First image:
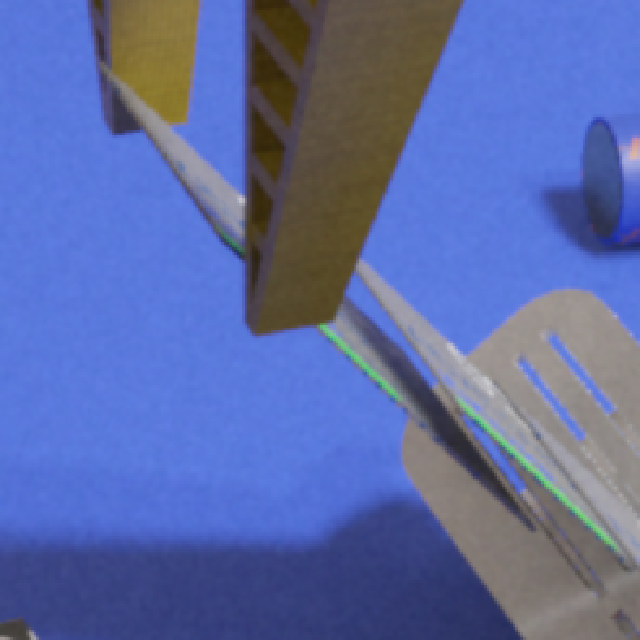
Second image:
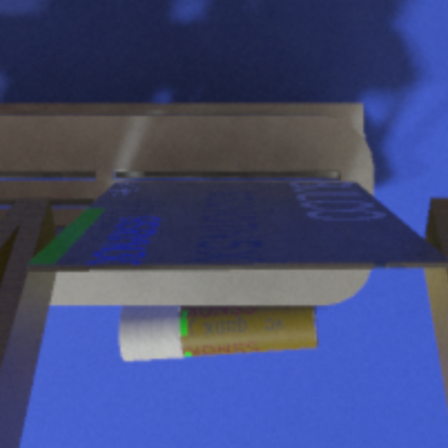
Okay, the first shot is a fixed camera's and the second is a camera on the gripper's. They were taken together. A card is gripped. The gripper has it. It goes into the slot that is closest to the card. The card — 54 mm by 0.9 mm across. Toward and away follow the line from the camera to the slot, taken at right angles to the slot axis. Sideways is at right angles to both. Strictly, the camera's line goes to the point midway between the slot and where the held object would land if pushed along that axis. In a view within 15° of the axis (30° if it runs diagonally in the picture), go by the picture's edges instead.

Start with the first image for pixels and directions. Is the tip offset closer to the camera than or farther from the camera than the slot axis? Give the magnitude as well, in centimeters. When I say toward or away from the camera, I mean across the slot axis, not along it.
farther, 0.28 cm
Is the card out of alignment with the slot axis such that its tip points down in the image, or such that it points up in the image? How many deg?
0 deg
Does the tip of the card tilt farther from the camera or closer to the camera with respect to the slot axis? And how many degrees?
closer, 2 deg
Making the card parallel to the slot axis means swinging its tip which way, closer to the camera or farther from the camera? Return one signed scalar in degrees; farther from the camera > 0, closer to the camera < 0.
+2
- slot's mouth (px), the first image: x=528, y=498
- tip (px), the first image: x=467, y=439
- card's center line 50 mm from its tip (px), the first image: x=294, y=276
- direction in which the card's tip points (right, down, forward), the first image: [0.62, 0.49, 0.61]
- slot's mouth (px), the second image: x=226, y=175
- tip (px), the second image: x=236, y=183
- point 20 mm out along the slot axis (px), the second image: x=223, y=185
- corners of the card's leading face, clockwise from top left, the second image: x=121, y=182, x=349, y=181, x=349, y=185, x=121, y=186
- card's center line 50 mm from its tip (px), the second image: x=238, y=220
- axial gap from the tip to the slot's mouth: 1.71 cm
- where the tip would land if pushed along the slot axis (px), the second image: x=238, y=175
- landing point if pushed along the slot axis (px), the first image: x=521, y=489
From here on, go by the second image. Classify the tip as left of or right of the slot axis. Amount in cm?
right, 0.28 cm
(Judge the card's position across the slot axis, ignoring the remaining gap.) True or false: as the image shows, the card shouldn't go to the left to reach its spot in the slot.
False
